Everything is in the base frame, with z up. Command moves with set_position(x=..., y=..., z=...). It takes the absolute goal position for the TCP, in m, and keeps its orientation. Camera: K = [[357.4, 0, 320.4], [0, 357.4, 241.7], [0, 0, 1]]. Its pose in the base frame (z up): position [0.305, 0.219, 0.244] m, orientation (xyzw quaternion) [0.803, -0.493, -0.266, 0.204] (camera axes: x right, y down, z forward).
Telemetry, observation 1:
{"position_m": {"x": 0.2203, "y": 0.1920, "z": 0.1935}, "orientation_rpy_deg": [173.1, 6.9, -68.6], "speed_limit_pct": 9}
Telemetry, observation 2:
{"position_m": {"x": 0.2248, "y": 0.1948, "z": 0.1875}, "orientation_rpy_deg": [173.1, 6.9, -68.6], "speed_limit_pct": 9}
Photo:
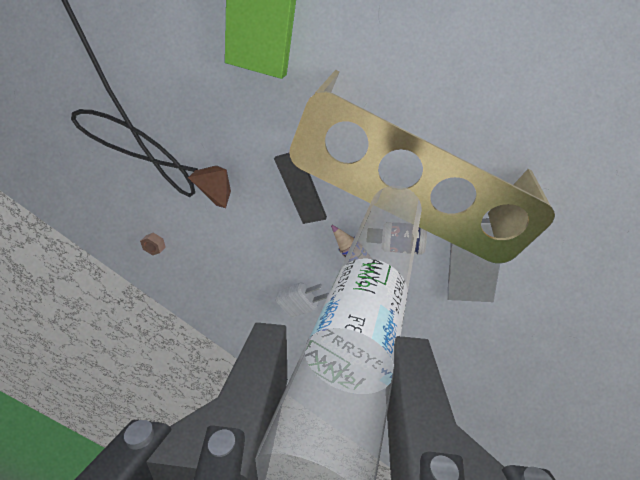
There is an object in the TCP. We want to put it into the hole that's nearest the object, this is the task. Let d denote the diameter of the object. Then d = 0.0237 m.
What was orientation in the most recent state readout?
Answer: [173.1, 6.9, -68.6]

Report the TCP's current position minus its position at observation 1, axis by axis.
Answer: {"x": 0.0045, "y": 0.0028, "z": -0.0060}

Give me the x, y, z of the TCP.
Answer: {"x": 0.2248, "y": 0.1948, "z": 0.1875}

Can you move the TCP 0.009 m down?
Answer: set_position(x=0.2248, y=0.1948, z=0.1785)
